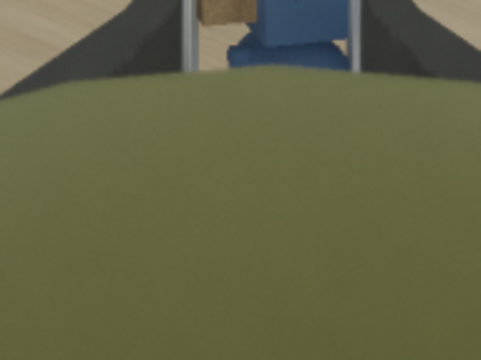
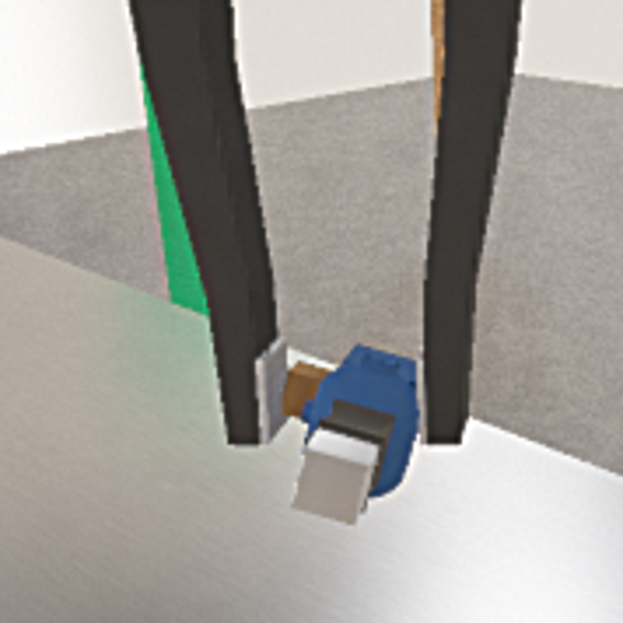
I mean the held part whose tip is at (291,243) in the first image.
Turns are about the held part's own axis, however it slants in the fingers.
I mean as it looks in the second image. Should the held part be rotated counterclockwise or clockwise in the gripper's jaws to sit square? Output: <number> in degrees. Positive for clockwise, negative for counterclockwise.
-16.4
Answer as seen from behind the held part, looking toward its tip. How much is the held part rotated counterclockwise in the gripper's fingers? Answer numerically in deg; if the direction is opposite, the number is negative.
16.4
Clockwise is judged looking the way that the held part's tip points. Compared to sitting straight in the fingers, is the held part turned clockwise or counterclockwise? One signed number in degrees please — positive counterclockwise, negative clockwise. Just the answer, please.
16.4
